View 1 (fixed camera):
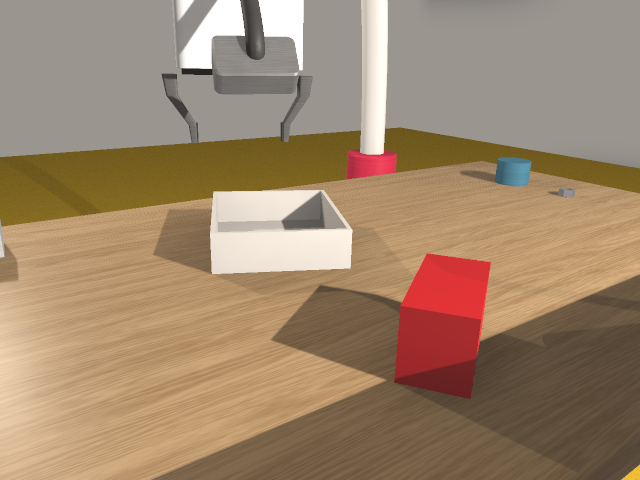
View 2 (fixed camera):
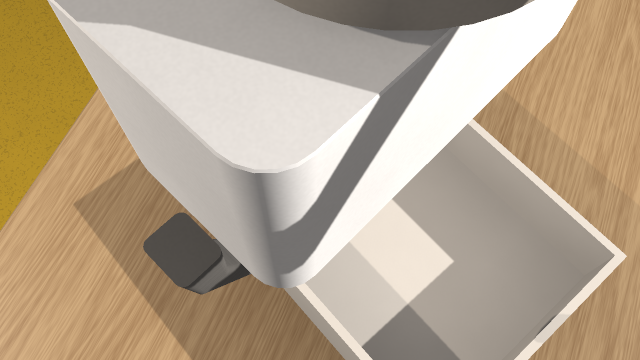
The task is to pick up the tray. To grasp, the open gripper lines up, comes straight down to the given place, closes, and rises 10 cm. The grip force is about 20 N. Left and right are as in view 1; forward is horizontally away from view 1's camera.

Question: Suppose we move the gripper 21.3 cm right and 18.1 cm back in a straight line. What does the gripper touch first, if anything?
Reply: Nothing
